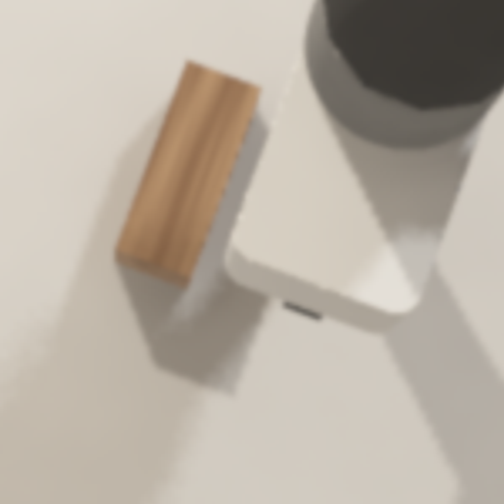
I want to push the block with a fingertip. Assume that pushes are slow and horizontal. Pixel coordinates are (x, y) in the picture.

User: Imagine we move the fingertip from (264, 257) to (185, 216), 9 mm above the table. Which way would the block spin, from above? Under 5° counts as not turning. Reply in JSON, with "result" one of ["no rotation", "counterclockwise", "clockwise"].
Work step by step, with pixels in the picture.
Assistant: In the picture, it goes mostly left.
The center of mass is at (187, 176).
The push's line passes below the center of mass.
Pushing left, below the center of mass, turns it clockwise.
Answer: {"result": "clockwise"}
